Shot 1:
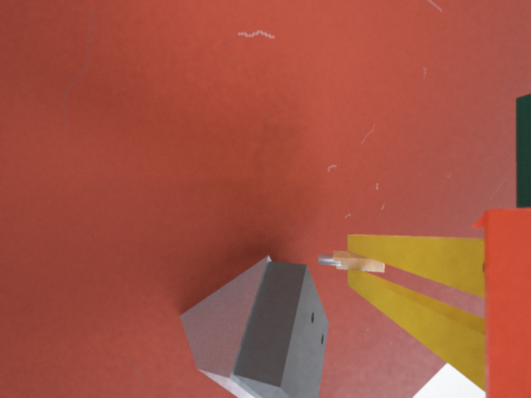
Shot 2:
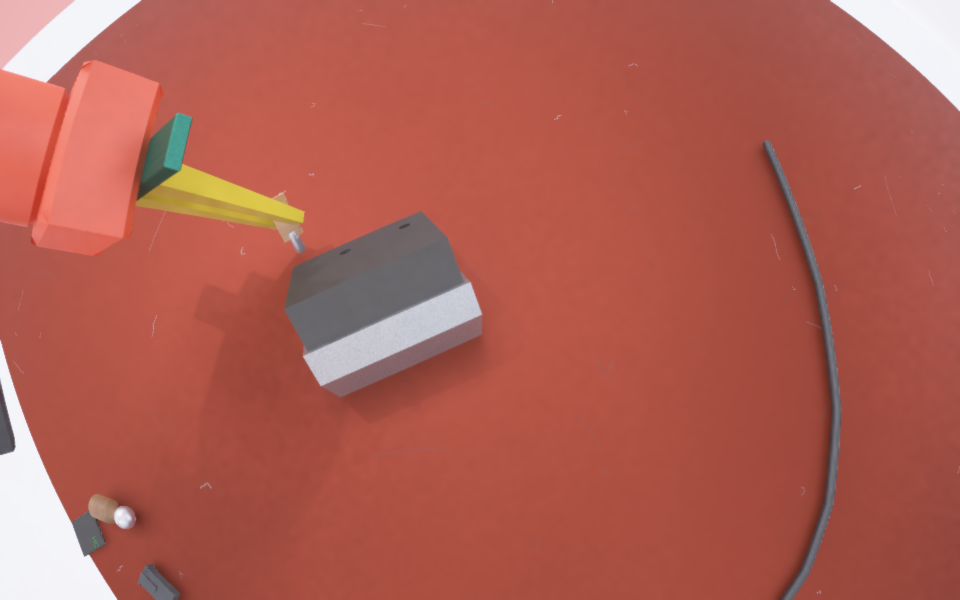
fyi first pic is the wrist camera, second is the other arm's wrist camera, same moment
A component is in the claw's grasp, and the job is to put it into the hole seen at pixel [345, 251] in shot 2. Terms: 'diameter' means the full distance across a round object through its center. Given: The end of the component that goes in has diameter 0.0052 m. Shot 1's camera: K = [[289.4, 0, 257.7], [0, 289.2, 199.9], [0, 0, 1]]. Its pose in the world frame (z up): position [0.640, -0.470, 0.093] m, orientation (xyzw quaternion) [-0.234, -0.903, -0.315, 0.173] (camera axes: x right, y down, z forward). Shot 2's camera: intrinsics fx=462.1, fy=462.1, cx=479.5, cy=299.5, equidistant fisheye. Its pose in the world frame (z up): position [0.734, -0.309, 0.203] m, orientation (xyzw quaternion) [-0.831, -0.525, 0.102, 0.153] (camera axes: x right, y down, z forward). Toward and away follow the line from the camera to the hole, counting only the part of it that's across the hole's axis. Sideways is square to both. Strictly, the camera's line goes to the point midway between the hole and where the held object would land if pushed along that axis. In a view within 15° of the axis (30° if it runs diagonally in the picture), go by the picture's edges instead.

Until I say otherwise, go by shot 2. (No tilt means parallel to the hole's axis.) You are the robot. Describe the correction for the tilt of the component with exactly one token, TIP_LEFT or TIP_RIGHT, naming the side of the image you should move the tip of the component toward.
TIP_LEFT
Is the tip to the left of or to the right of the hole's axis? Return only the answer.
Left
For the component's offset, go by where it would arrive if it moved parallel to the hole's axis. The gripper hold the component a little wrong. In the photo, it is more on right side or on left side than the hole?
Left side
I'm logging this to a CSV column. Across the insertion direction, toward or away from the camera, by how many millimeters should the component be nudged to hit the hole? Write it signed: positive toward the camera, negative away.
24
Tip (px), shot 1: (318, 258)
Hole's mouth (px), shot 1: (312, 317)
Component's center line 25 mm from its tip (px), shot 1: (372, 261)
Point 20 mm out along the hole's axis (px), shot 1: (353, 324)
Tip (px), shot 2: (301, 251)
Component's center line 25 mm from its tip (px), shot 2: (278, 206)
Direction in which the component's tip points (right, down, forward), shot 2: [0.35, 0.81, 0.47]
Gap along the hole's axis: 4 mm
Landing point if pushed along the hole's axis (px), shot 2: (304, 257)
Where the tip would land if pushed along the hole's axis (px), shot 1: (311, 258)
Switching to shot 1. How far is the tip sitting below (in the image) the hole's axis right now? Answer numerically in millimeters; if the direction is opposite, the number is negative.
-29
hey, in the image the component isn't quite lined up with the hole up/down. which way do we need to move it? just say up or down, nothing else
down
